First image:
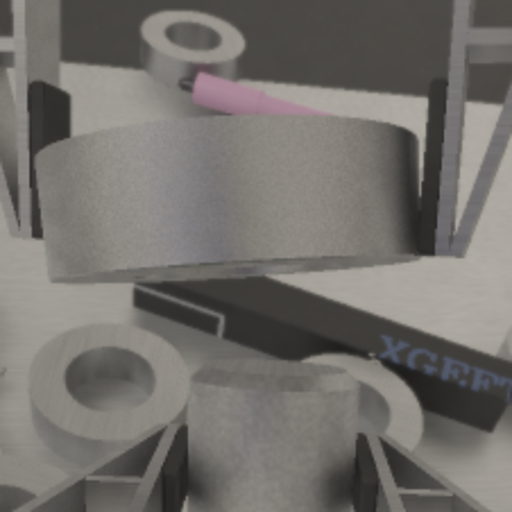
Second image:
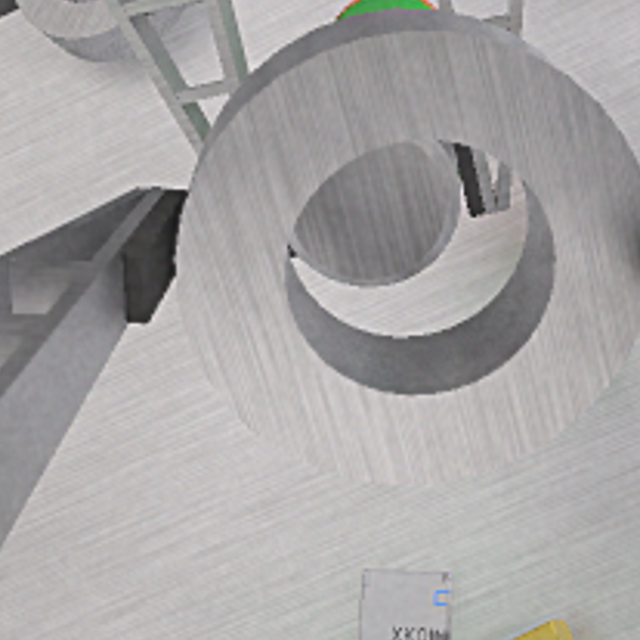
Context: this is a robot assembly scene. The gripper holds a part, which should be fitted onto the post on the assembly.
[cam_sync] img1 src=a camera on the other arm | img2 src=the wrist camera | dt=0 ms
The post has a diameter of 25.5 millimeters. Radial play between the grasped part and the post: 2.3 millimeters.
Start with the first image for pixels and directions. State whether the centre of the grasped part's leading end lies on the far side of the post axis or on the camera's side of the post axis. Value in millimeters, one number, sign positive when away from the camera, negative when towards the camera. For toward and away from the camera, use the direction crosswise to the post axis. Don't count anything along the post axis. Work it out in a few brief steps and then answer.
The first image: leading end at [237, 271], post at [275, 366]
The second image: leading end at [408, 224], post at [367, 204]
Let g be the gap along the axis, d the offset away from the first image's camera, and s the offset to the right in the first image
s ≈ -6.1 mm
In the first image it looks 13.4 mm out along the axis: 0.99 g + 0.1 d = 13.4
In the second image it looks 1.6 mm out along the axis: 0.32 g + 0.86 d + 0.39 s = 1.6
Solving: g = 13.6 mm, d = -0.4 mm
Final answer: -0.4

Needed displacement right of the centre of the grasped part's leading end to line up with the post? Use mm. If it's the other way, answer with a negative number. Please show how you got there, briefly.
Leading end at [237, 271], post at [275, 366]
Gap along the axis ≈ 13.6 mm
Pushed straight on, it lands at [234, 365]
Its miss has a component of 40.9 px left
Scale that way ≈ 6.72 px/mm
Offset = 40.9 / 6.72 = 6.1 mm
Final answer: 6.1

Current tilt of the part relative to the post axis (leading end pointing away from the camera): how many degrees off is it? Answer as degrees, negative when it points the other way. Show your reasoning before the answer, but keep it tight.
If it were straight, the part would be seen about 90° from end-on
It's seen about 92° from end-on
Its rear end leans 92 - 90 = 2° away from the camera, so its leading end points towards the camera
Final answer: -2

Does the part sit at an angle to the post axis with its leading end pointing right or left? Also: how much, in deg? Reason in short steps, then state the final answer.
Leading end at [237, 271]
10 mm back along its center line: [232, 200]
If it were straight, that would be at [240, 200]
The difference has a component of 7.7 px left
At about 7.02 px/mm, that's 7.7 / 7.02 = 1.1 mm
Its rear end leans asin(1.1 / 10) = 6° that way, so its leading end points right
Final answer: Right, 6 deg
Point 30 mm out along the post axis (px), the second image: [353, 290]
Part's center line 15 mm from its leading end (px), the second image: [421, 269]
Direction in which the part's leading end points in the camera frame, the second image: [-0.13, -0.31, 0.94]
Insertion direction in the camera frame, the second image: [-0.02, -0.31, 0.95]
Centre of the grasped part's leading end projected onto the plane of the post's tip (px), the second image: [409, 191]
